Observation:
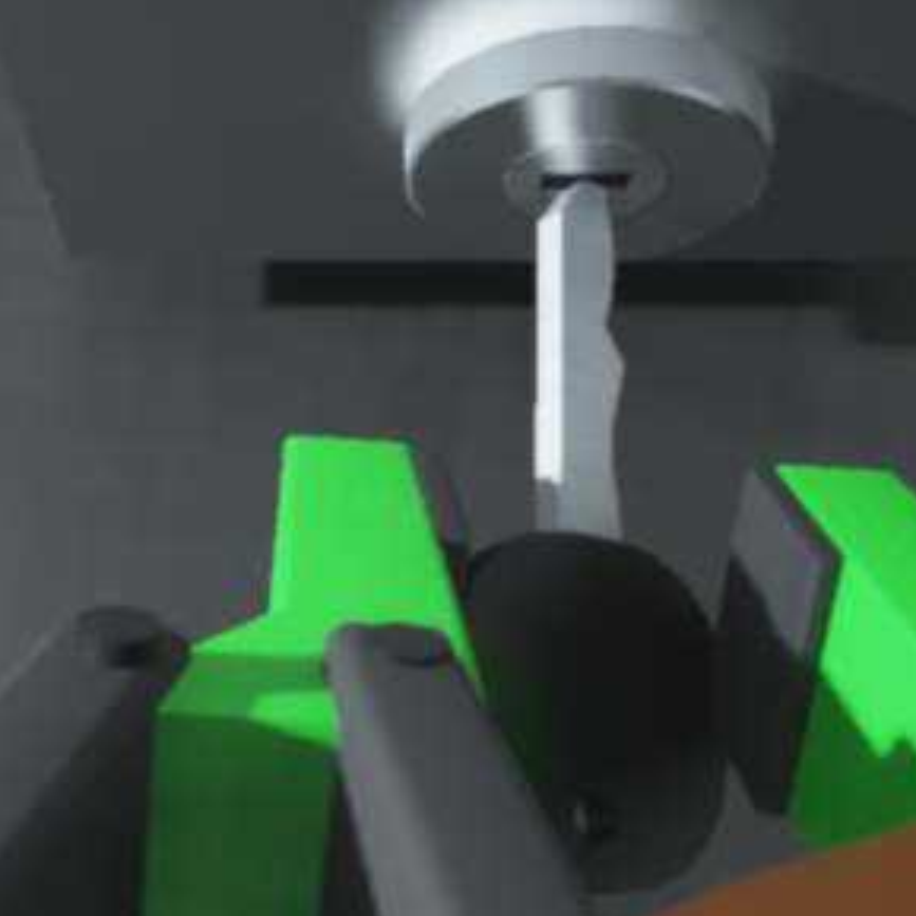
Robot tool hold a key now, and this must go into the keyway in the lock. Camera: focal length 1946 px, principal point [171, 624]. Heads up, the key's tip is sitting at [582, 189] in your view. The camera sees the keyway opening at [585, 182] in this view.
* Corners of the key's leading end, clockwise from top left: [561, 191], [583, 180], [602, 186], [580, 197]
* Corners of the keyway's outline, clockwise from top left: [541, 172], [632, 172], [628, 191], [539, 192]
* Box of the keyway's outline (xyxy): [539, 172, 632, 192]
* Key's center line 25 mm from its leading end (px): [581, 504]

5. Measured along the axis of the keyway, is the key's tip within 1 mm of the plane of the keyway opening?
Yes
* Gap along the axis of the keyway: 0.06 cm
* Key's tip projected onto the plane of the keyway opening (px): [582, 182]
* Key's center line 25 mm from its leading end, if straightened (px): [582, 494]

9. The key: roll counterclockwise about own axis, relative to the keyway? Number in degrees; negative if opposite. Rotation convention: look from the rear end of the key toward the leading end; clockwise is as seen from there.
-36.9

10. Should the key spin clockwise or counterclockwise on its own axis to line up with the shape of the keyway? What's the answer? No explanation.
Counterclockwise

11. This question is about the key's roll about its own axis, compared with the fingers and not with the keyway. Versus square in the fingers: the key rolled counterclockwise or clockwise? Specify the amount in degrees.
28.0° clockwise

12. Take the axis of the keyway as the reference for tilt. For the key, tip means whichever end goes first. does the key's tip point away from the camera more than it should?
no

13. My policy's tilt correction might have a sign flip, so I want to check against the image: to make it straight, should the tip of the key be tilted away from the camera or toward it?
The tip should be tilted away from the camera.
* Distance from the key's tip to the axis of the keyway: 0.02 cm
